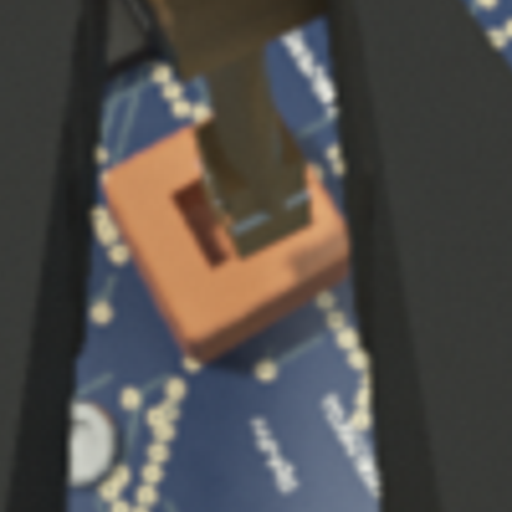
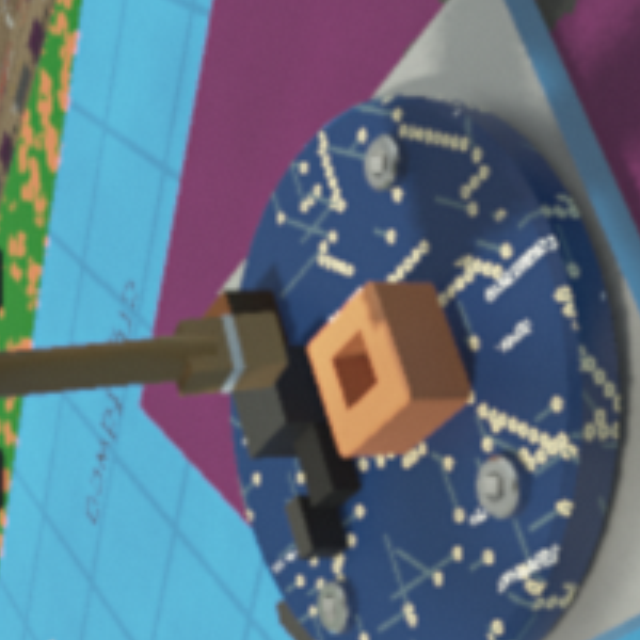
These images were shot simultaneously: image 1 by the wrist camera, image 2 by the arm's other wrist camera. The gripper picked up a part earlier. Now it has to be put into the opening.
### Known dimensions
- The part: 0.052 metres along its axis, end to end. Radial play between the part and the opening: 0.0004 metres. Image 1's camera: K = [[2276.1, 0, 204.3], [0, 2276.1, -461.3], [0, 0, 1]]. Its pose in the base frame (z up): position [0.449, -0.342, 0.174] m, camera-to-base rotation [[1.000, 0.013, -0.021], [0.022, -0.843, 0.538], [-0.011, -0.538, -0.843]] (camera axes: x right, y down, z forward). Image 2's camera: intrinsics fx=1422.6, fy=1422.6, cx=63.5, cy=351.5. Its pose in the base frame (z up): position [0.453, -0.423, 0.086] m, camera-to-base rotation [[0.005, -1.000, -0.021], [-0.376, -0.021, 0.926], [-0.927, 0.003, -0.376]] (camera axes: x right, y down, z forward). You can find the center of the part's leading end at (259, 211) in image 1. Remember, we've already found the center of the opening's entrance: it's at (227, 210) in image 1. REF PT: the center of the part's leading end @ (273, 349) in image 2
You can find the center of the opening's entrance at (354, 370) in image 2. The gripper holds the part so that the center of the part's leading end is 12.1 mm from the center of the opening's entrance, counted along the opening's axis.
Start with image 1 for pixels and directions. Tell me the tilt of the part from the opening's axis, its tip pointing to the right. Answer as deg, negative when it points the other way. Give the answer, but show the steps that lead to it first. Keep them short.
Tip at (259, 211)
20 mm back along its center line: (235, 68)
If it were straight, that would be at (262, 121)
The difference has a component of 27.8 px to the left
At about 15.52 px/mm, that's 27.8 / 15.52 = 1.8 mm
Its back end leans asin(1.8 / 20) = 5° that way, so its tip points to the right
Final answer: 5
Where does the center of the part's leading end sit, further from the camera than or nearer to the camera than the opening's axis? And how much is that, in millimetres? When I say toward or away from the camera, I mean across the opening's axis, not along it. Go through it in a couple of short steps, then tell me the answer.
Image 1: tip at (259, 211), opening at (227, 210)
Image 2: tip at (273, 349), opening at (354, 370)
Let g be the gap along the axis, d the offset away from image 1's camera, and s the offset to the right in image 1
s ≈ 2.4 mm
In image 1 it looks -0.1 mm out along the axis: 0.28 g + 0.96 d - 0.02 s = -0.1
In image 2 it looks 8.1 mm out along the axis: 0.83 g + 0.55 d - 0.02 s = 8.1
Solving: g = 12.2 mm, d = -3.6 mm
Final answer: 3.6 mm nearer
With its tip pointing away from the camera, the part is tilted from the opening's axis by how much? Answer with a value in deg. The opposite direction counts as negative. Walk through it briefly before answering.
If it were straight, the part would be seen about 16° from end-on
It's seen about 27° from end-on
Its back end leans 27 - 16 = 11° further from the camera, so its tip points nearer to the camera
Final answer: -11
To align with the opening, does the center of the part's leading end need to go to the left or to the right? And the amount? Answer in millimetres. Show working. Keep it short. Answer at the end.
Tip at (259, 211), opening at (227, 210)
Gap along the axis ≈ 12.1 mm
Pushed straight in, it lands at (258, 258)
Its miss has a component of 30.9 px to the right
Scale that way ≈ 13.12 px/mm
Offset = 30.9 / 13.12 = 2.4 mm
Final answer: 2.4 mm left
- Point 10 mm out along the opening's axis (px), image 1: (227, 170)
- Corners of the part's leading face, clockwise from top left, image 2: (275, 311), (288, 363), (272, 387), (260, 336)
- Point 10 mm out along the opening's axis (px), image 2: (273, 371)
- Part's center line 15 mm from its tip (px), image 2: (133, 362)
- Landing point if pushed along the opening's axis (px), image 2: (373, 349)
